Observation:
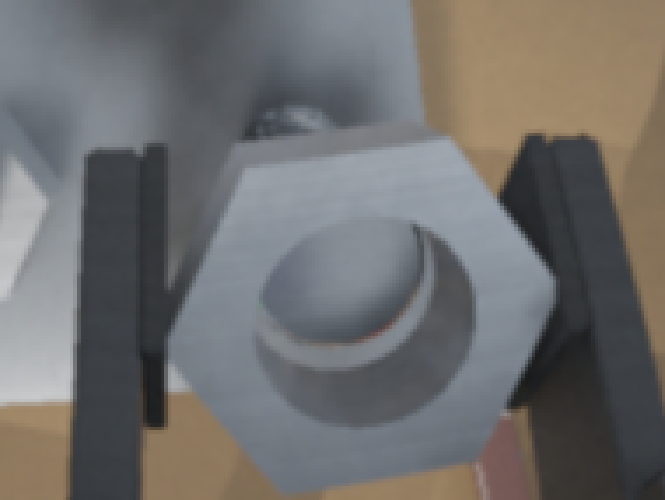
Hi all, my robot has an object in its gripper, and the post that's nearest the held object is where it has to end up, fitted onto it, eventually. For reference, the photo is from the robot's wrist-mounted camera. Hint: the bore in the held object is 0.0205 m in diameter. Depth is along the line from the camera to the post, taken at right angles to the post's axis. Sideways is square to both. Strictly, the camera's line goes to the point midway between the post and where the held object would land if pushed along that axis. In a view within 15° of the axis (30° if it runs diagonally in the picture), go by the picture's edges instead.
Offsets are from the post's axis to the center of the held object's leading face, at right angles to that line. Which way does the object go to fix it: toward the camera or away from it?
Toward the camera, 0.9 mm.
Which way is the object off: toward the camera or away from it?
Away from the camera, 0.9 mm.
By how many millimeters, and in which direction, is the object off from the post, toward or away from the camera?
0.9 mm away from the camera
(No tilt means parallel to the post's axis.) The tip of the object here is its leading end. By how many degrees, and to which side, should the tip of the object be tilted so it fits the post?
3° to the right
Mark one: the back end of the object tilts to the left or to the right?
right
